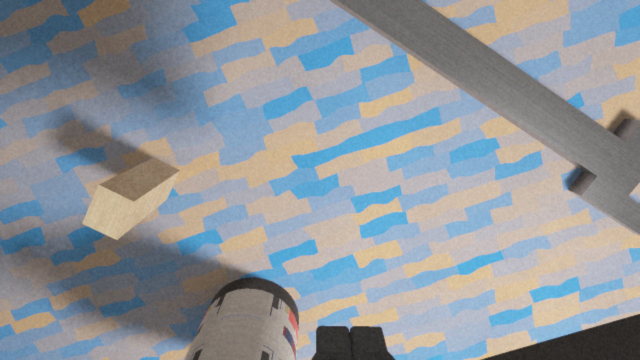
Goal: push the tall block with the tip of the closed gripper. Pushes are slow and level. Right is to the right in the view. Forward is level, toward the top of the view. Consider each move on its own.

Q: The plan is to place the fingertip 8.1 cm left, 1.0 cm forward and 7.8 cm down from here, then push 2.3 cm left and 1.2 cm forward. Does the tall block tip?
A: Yes

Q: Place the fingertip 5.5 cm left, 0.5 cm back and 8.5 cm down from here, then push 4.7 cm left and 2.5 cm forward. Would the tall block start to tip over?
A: Yes.
